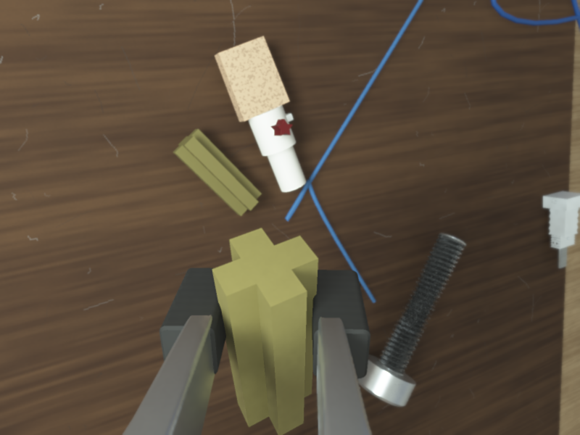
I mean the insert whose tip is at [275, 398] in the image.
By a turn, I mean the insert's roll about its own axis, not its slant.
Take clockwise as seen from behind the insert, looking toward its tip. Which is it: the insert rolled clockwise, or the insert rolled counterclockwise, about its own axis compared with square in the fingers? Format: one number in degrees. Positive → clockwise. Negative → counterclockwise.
-30

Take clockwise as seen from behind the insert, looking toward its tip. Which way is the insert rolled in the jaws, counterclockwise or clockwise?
Counterclockwise

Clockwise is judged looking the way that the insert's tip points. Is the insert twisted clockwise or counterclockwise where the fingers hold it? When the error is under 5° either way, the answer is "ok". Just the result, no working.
Counterclockwise
